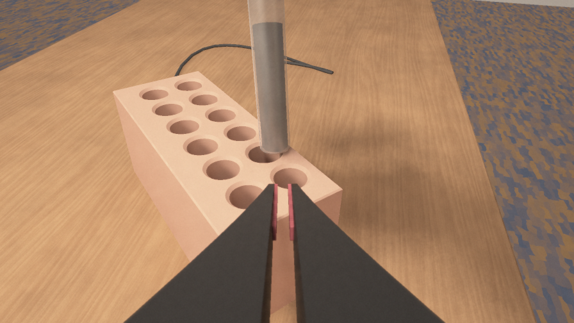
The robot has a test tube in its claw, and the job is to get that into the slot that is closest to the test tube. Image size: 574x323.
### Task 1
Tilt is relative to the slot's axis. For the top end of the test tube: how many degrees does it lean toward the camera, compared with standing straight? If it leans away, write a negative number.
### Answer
-7°

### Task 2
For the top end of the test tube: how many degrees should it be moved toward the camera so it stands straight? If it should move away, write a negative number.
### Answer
+7°

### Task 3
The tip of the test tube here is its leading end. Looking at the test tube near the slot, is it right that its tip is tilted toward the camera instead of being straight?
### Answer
Yes

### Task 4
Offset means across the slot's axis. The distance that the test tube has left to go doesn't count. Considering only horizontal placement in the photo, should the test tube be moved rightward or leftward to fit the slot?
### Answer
It should be moved leftward.

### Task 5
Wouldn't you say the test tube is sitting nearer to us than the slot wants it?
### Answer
No

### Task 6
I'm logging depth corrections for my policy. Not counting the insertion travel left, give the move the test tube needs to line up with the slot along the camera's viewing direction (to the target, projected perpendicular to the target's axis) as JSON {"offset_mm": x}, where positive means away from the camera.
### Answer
{"offset_mm": -2.0}

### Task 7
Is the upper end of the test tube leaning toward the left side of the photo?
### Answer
Yes

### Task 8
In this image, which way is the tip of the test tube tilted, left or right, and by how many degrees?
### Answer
Right, 3 degrees
